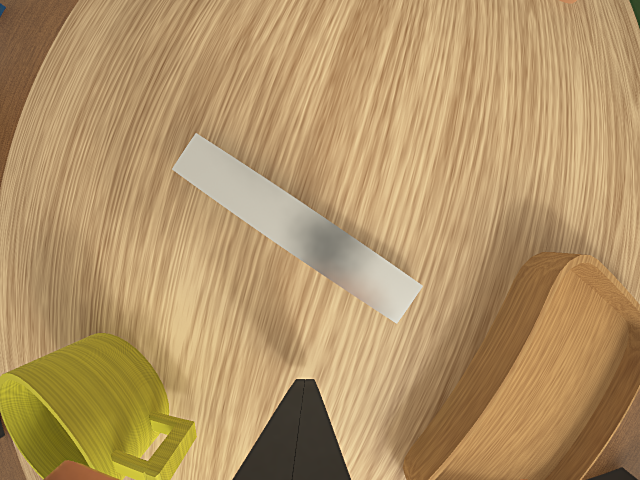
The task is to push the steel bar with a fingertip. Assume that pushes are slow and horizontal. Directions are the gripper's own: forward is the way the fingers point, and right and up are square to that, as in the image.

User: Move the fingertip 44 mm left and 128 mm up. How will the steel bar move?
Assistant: It slides, and turns clockwise by about 20° (seen from above).

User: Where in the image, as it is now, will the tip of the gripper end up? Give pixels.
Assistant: (218, 145)

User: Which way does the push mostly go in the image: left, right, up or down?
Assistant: up

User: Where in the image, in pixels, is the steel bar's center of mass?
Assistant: (293, 225)

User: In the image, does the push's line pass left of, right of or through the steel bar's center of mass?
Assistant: Left of it

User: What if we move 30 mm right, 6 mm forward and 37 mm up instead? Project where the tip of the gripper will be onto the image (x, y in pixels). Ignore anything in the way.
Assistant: (360, 314)

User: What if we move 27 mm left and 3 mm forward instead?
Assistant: (258, 378)

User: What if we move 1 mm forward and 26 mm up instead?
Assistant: (303, 337)
